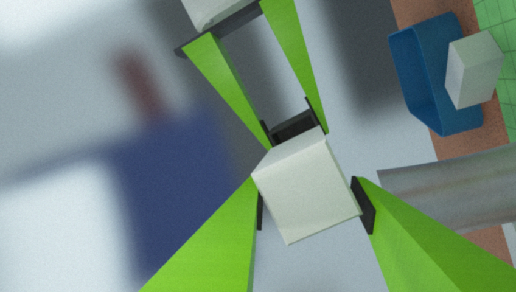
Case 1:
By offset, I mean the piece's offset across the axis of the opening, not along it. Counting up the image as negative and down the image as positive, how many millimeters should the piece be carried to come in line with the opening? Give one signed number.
-1.6 mm

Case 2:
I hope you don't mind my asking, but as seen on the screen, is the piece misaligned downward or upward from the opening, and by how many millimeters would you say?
Downward, 1.6 mm

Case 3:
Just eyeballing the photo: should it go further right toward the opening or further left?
It should go further left.

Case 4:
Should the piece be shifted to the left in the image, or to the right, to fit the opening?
It should be shifted to the left.

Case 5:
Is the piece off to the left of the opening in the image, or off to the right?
It's off to the right.

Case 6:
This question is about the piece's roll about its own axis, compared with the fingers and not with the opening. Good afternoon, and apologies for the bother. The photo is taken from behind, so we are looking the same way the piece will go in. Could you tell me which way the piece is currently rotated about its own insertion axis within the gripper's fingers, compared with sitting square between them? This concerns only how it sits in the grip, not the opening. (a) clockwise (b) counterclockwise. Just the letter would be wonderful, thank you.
b

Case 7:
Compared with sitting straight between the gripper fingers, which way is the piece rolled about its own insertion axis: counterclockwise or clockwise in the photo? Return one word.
counterclockwise

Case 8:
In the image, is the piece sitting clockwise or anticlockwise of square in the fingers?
anticlockwise

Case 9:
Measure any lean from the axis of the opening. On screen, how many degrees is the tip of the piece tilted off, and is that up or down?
1.8°, down

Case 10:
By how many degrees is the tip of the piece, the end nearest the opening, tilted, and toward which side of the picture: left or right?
1.7° to the right

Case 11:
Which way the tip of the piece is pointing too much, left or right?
It points too much to the right.

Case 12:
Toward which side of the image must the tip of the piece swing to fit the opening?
Left
